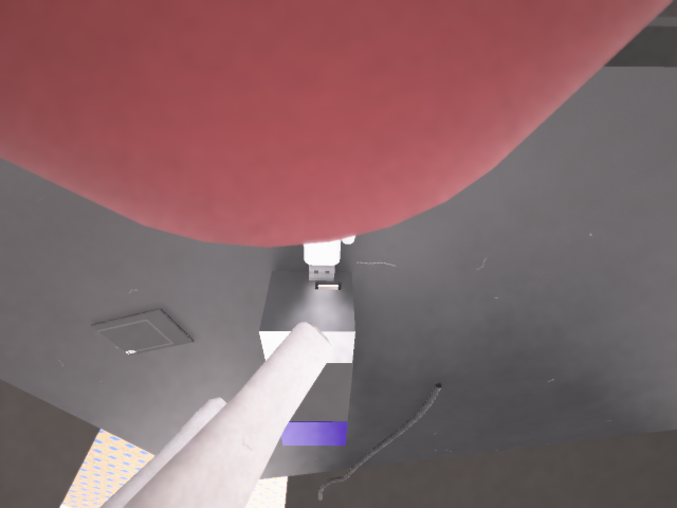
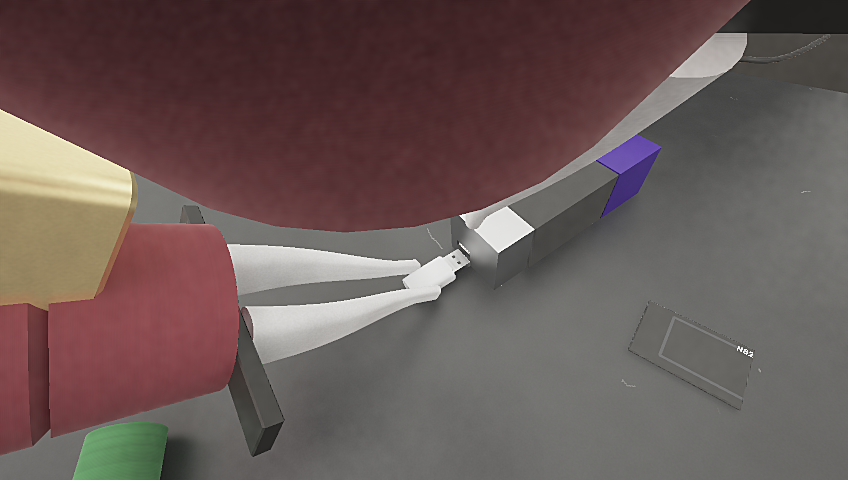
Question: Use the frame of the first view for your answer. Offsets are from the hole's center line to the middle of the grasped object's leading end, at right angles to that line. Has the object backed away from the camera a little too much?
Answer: Yes

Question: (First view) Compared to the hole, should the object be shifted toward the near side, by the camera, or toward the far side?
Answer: Toward the near side, 4 mm.

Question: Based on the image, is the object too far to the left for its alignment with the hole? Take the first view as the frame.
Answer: Yes

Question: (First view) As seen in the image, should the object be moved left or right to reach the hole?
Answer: Right

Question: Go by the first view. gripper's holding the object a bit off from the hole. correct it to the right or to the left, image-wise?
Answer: to the right
